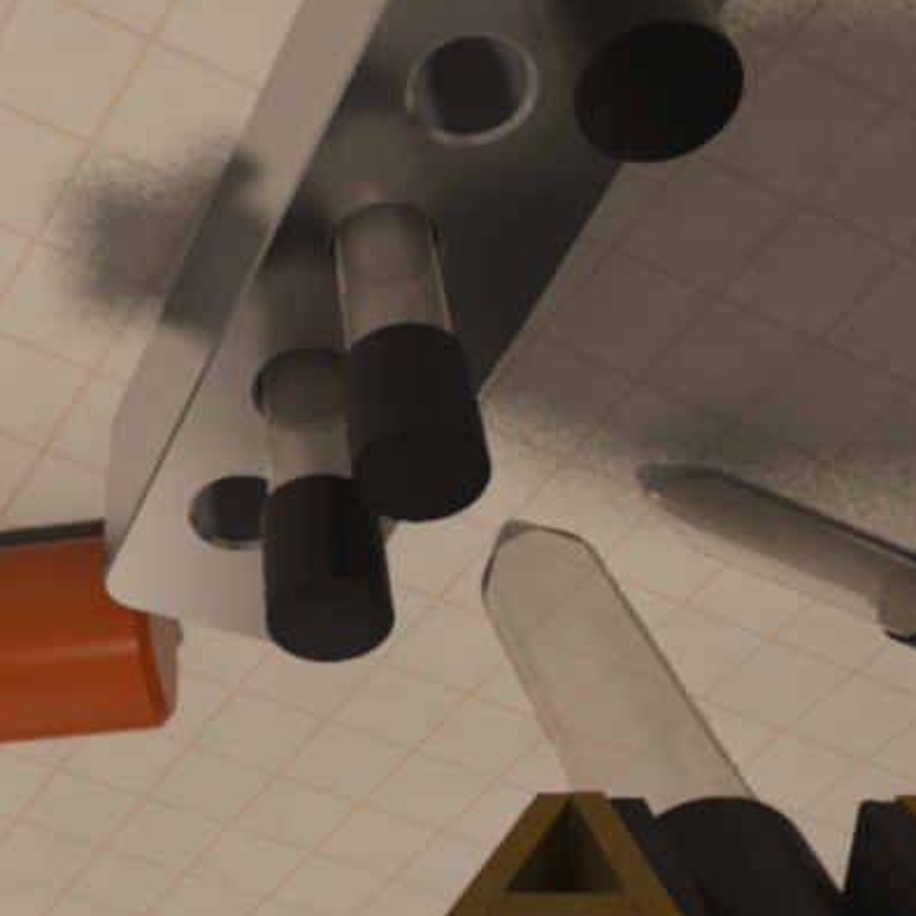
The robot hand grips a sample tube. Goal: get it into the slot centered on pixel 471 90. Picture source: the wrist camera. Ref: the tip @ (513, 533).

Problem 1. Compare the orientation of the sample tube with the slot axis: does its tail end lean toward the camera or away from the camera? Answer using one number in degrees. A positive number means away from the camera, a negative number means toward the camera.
-17.2

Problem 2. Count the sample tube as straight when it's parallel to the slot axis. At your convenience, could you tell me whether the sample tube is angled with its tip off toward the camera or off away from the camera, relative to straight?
Away

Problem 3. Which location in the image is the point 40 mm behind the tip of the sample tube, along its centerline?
(708, 878)

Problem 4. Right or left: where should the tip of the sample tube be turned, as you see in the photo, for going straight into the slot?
right

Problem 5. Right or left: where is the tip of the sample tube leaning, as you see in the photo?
left

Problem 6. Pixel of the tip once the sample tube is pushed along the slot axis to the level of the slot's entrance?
(455, 269)

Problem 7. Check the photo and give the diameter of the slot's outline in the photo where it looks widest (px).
119 px

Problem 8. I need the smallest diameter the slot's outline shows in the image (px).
97 px

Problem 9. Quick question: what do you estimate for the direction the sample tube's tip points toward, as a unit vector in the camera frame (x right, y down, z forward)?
[-0.03, -0.30, 0.95]

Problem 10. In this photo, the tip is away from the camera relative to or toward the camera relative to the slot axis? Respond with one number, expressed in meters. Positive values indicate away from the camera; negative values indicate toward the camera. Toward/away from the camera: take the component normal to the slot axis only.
0.0187
